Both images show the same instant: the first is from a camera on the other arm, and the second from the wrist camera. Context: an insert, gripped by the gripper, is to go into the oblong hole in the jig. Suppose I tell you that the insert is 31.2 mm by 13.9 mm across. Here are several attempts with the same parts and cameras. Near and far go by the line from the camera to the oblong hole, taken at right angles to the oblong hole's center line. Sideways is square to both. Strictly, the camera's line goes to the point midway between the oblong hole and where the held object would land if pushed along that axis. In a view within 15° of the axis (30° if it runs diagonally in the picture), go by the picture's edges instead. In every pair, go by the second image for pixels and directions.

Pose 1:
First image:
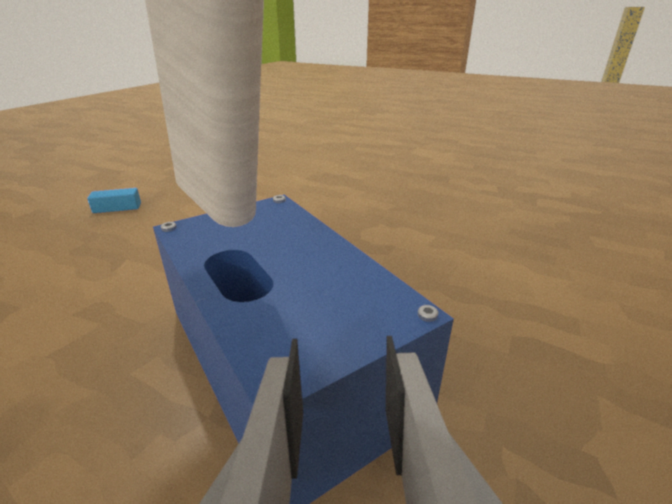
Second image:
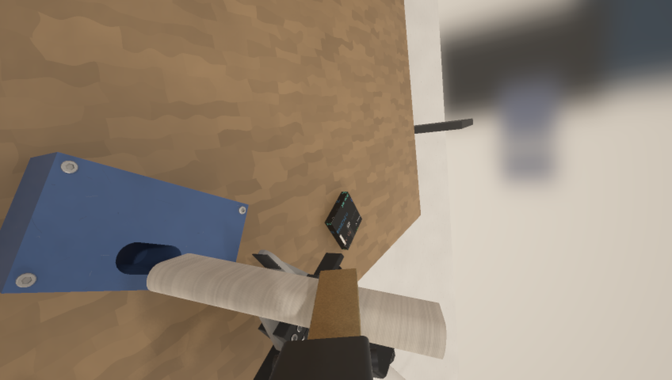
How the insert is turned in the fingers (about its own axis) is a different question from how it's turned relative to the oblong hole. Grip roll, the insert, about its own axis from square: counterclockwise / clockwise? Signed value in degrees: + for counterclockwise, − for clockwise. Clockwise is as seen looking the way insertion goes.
-13

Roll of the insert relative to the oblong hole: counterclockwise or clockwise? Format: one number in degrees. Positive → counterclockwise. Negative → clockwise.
15

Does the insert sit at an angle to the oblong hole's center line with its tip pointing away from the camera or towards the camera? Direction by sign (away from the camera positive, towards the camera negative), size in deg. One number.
-22
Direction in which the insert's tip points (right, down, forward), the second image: [-0.97, -0.13, 0.18]

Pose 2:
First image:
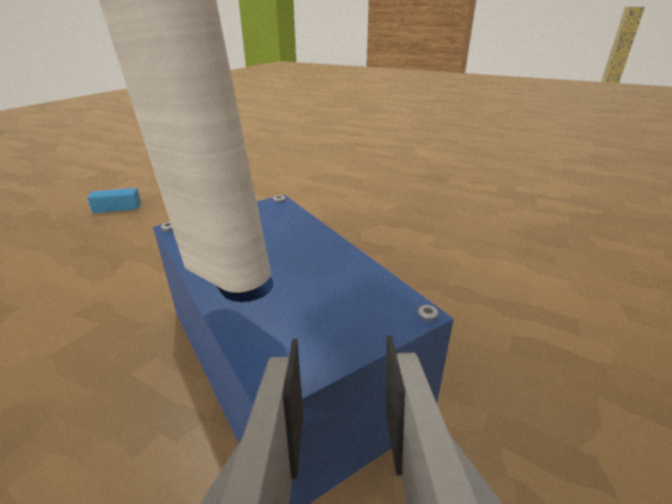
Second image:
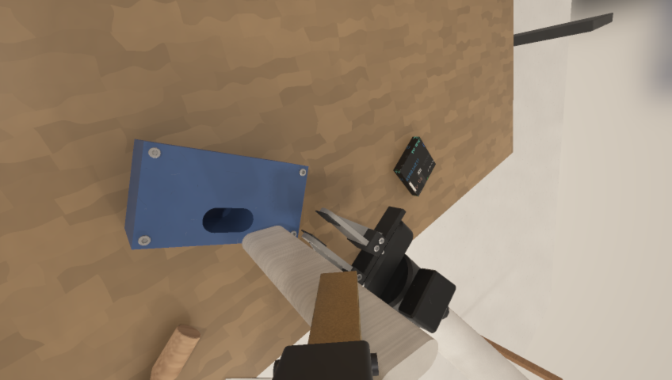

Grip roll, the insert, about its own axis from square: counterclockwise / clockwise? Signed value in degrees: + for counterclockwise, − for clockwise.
-1

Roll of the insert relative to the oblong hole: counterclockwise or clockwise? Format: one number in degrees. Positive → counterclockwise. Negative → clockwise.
16

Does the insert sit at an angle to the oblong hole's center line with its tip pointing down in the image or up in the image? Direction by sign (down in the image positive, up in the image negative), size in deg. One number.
-2
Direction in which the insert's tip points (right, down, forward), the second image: [-0.60, -0.20, 0.78]

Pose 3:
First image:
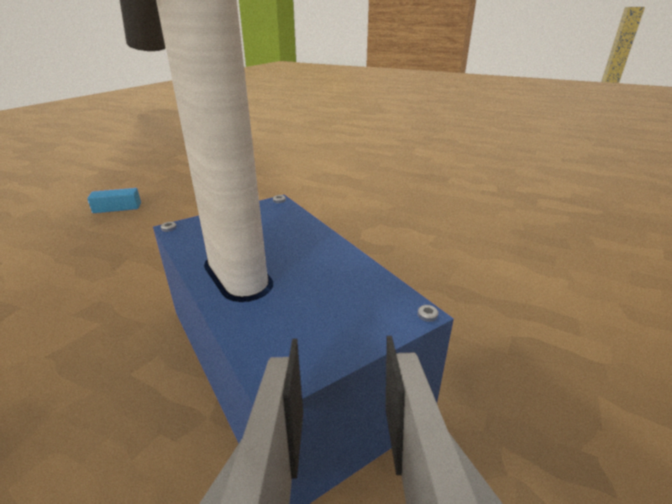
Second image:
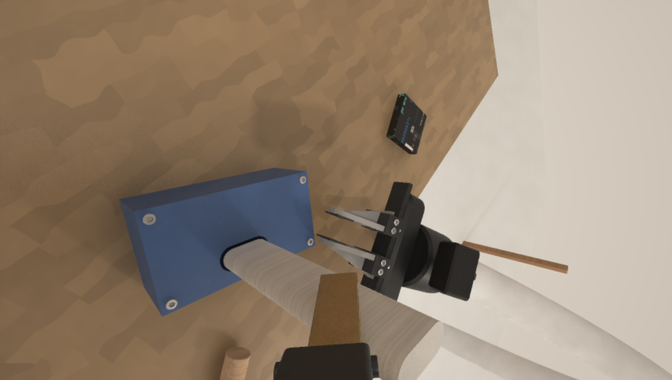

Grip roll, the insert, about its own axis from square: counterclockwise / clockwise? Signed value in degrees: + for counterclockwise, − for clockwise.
0

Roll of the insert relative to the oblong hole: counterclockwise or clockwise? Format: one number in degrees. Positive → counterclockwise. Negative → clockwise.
0

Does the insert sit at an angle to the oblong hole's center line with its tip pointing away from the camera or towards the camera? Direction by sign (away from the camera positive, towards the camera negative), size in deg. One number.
0
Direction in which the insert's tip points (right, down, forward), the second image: [-0.71, -0.11, 0.69]
